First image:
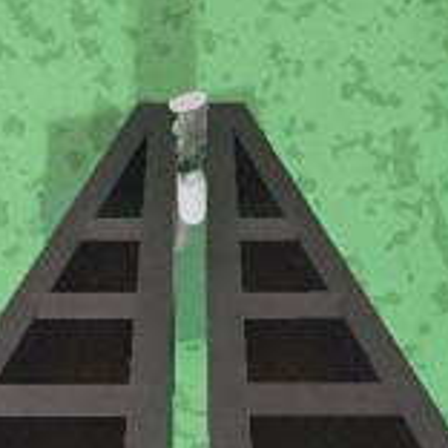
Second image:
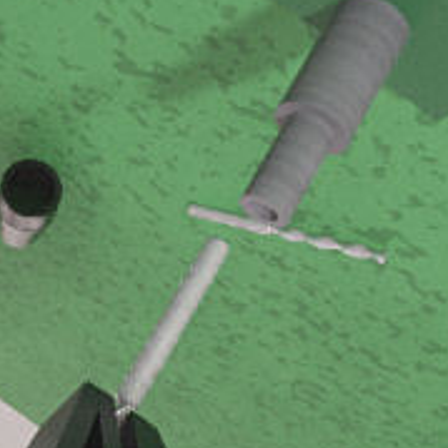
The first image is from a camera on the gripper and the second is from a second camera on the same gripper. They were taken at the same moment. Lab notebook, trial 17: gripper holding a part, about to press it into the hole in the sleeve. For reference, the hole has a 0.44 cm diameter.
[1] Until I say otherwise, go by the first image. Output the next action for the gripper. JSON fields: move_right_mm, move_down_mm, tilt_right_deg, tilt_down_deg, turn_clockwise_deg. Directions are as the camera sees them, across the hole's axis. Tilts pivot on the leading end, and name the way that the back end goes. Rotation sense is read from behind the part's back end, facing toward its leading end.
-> {"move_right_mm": -5.9, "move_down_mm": -5.6, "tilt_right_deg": 0, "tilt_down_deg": 0, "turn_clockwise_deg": 0}

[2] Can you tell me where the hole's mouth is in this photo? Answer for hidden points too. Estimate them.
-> [151, 184]

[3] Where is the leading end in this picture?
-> [192, 211]

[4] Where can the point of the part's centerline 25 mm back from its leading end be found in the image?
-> [191, 172]

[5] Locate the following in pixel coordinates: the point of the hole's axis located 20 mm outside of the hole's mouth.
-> [145, 153]

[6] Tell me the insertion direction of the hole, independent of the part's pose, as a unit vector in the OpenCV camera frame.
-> [0.00, 0.31, 0.95]

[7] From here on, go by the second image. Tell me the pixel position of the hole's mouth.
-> [263, 211]

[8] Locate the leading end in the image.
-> [219, 242]

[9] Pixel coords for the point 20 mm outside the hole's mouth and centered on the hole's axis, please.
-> [195, 330]

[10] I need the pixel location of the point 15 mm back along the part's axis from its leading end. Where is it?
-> [163, 338]

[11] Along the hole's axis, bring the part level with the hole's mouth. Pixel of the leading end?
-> [256, 179]

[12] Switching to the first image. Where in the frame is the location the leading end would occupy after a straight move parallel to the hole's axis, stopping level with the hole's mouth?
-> [192, 223]
